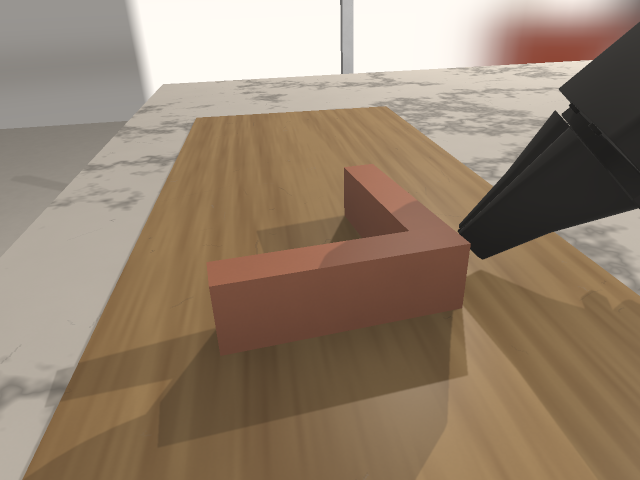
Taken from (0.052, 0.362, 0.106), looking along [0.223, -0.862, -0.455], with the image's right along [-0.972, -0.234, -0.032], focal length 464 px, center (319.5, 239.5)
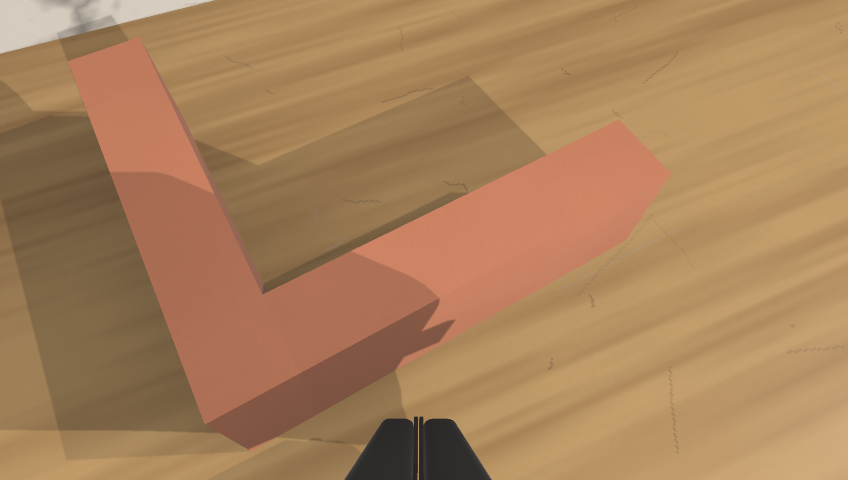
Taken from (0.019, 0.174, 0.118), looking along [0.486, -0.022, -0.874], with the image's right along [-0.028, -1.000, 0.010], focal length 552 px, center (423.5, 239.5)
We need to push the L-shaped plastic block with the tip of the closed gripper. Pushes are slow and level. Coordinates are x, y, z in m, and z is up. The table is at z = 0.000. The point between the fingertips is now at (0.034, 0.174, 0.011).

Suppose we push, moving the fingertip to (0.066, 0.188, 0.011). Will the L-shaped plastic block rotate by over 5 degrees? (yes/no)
no

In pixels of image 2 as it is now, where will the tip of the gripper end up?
(345, 293)
